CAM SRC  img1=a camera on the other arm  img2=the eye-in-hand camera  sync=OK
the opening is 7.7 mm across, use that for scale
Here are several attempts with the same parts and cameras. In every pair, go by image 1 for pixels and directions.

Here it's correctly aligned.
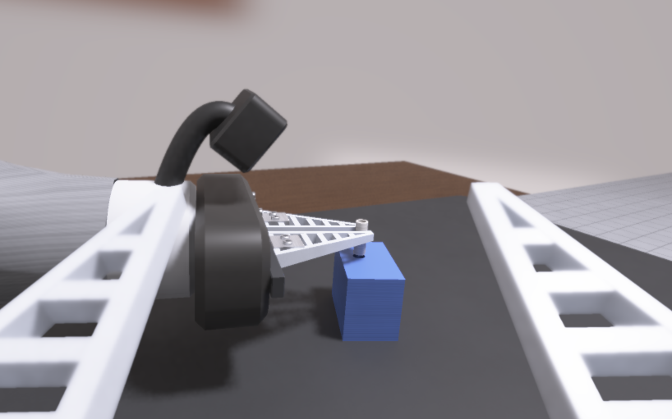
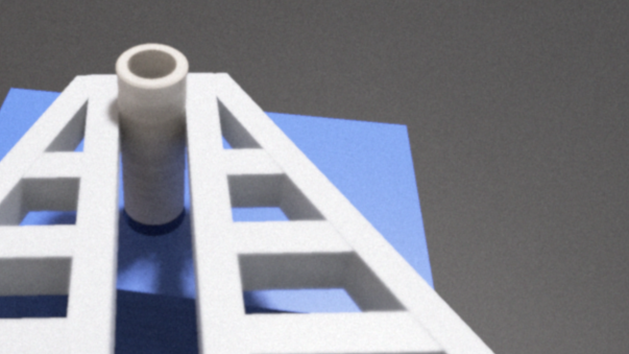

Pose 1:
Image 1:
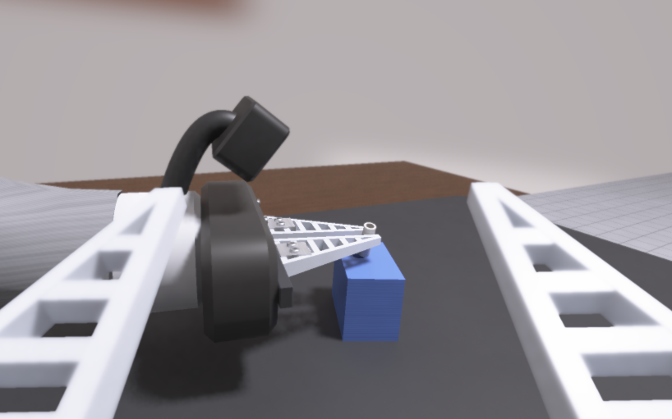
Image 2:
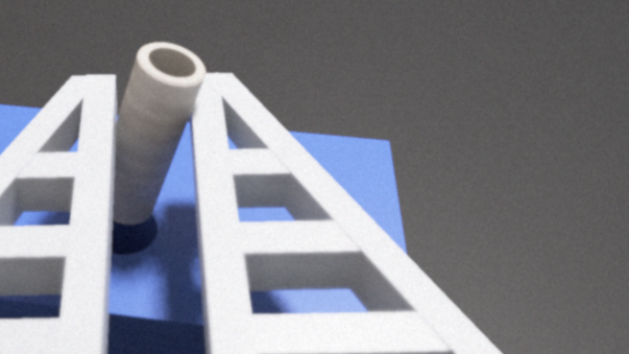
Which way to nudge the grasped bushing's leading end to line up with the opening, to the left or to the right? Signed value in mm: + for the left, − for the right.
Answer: 3
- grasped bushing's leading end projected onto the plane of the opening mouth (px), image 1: (363,255)
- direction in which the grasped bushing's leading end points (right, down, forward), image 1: [-0.15, 0.87, 0.48]
